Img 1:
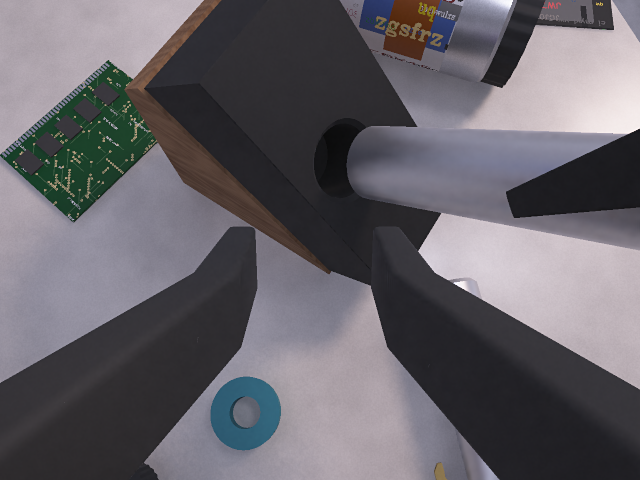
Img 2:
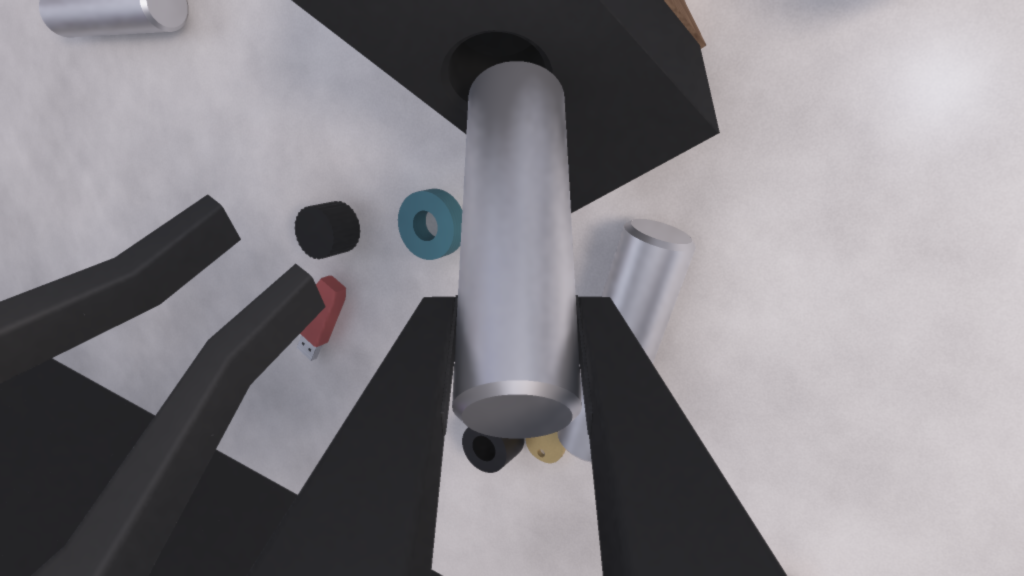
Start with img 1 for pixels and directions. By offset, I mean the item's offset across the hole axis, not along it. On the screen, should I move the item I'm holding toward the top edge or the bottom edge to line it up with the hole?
bottom

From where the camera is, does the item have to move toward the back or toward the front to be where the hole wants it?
front

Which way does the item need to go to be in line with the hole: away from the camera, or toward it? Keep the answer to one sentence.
It needs to go toward the camera.

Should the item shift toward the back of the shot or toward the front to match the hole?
Toward the front
